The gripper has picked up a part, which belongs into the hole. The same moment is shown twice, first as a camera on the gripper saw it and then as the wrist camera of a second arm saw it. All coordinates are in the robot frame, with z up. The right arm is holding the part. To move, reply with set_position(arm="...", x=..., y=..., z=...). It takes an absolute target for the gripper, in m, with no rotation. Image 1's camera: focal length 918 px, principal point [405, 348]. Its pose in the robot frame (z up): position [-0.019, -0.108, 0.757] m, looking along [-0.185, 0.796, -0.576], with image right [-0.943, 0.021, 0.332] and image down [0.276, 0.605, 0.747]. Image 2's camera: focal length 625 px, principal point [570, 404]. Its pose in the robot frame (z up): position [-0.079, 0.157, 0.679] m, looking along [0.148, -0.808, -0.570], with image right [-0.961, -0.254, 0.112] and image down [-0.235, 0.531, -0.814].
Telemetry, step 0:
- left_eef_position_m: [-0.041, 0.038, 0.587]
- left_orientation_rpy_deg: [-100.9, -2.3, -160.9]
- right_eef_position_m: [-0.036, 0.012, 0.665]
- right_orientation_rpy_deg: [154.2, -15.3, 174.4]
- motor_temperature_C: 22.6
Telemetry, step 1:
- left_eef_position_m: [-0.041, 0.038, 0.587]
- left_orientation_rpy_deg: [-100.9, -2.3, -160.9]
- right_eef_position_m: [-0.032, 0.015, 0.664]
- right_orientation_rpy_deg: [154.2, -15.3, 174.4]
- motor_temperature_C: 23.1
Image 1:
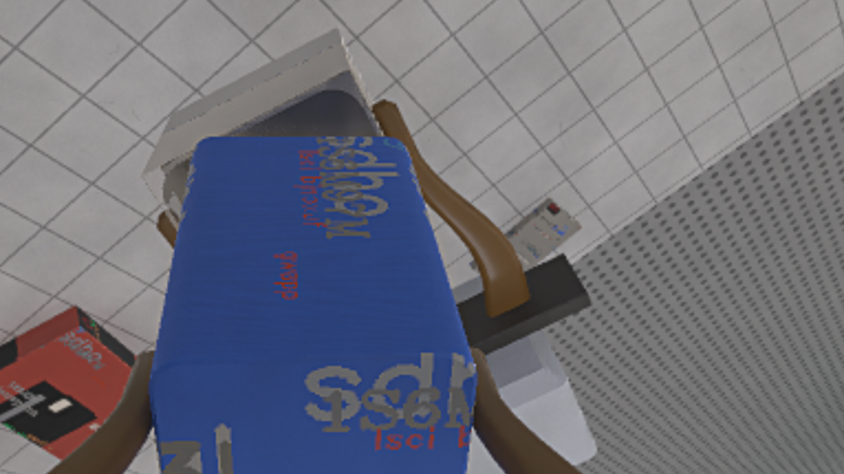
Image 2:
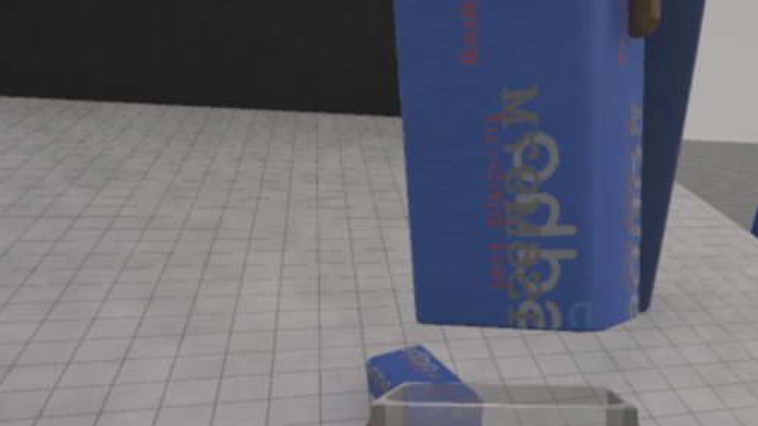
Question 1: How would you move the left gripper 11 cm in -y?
set_position(arm="left", x=-0.041, y=-0.072, z=0.587)
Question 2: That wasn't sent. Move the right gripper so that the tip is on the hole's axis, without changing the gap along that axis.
set_position(arm="right", x=-0.028, y=0.018, z=0.665)
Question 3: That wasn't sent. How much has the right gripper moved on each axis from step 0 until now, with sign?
[0.004, 0.003, -0.001]
